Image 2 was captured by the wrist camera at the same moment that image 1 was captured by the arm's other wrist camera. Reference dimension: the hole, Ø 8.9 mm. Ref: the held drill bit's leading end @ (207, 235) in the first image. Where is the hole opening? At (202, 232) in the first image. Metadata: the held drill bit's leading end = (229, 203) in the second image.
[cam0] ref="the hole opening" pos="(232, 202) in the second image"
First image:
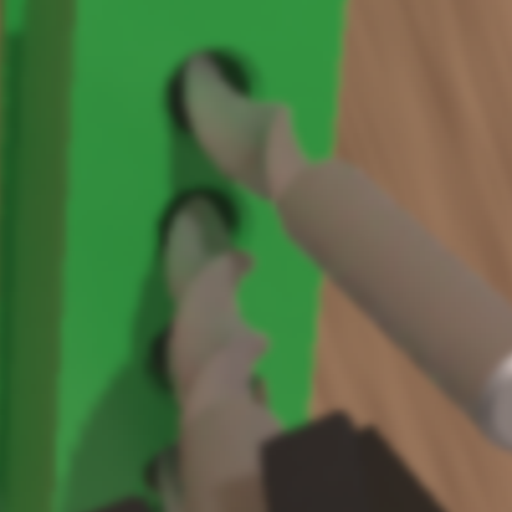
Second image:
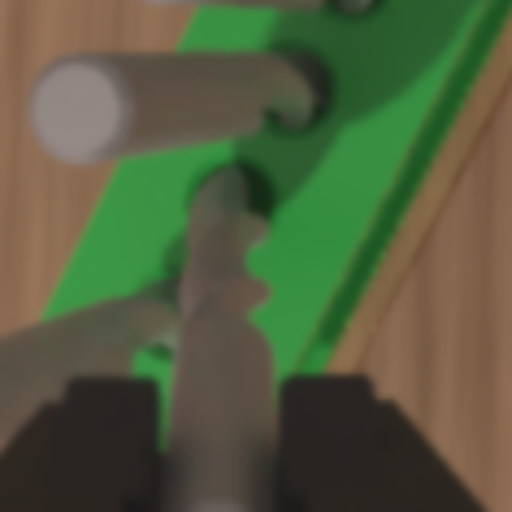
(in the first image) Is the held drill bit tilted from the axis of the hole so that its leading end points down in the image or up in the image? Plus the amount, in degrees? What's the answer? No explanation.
Down, 4°
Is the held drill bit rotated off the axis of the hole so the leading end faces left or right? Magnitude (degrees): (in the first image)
Right, 17°
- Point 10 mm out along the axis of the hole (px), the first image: (237, 269)
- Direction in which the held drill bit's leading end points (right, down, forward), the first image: [-0.02, -0.39, 0.92]
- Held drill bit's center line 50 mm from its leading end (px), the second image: (224, 351)
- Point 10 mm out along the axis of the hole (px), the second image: (207, 209)
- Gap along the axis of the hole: 0.10 cm
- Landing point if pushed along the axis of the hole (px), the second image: (231, 202)
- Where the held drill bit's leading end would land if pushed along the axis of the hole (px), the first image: (203, 231)
